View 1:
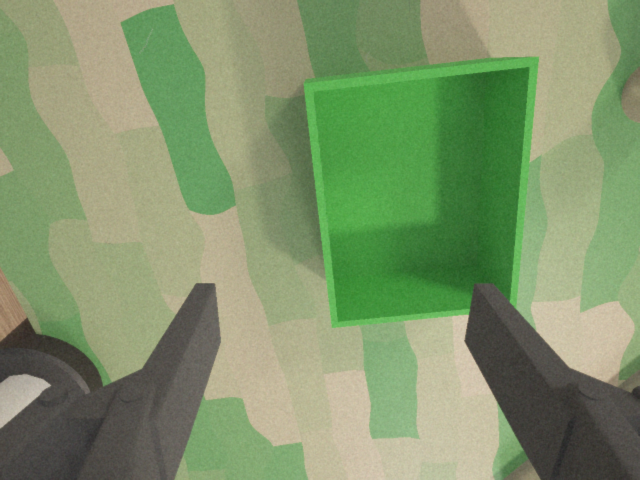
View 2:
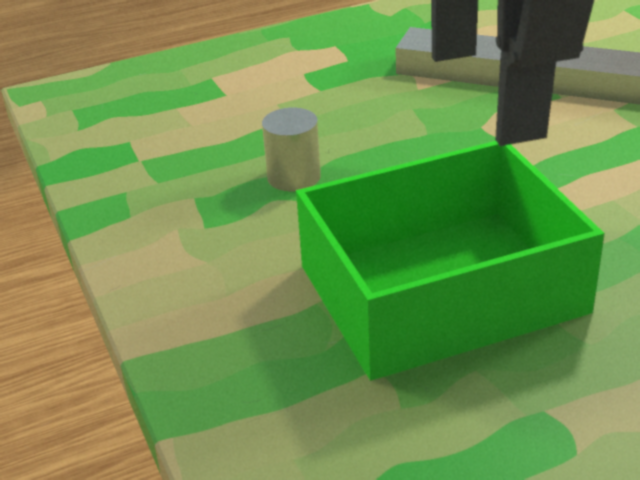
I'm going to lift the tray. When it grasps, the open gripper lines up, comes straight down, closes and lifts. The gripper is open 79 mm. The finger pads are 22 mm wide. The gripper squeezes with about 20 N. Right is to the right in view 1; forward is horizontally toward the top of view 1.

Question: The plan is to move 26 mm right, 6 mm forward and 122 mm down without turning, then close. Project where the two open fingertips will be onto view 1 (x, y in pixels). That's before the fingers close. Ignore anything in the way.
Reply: [307, 187] and [443, 188]

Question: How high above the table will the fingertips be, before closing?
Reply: 32 mm

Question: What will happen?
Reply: It's held firmly, and lifts cleanly.

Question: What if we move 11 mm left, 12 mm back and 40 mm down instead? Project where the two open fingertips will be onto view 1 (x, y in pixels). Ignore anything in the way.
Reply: [215, 285] and [406, 285]

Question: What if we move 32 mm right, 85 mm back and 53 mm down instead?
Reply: [317, 397] and [471, 396]

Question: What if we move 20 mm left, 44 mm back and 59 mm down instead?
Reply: [211, 322] and [374, 322]

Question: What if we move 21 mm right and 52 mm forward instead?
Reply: [279, 146] and [573, 148]
